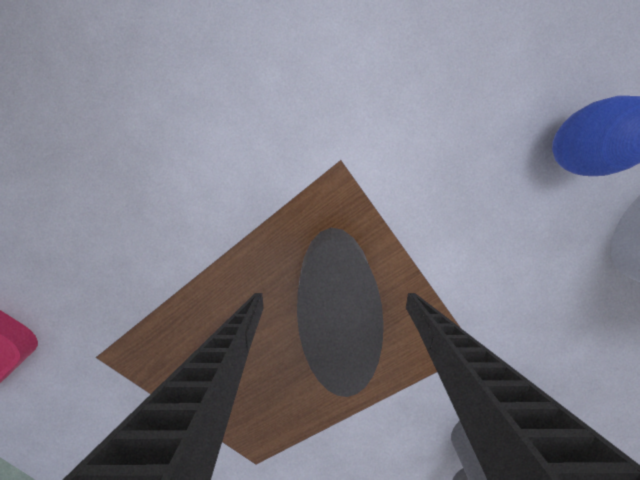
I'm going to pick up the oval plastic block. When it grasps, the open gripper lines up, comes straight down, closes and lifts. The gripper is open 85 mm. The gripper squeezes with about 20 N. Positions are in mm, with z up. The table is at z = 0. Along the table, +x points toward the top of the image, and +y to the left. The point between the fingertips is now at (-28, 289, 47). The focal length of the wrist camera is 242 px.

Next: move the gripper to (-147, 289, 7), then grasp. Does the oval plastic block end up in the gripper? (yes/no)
no

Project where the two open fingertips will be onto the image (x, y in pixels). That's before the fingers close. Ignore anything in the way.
(283, 383) and (375, 382)

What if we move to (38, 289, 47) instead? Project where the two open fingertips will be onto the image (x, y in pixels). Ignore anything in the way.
(251, 188) and (423, 189)

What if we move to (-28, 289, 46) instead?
(263, 299) and (406, 299)

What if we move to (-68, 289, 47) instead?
(268, 352) and (398, 352)

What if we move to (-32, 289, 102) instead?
(233, 394) and (453, 393)
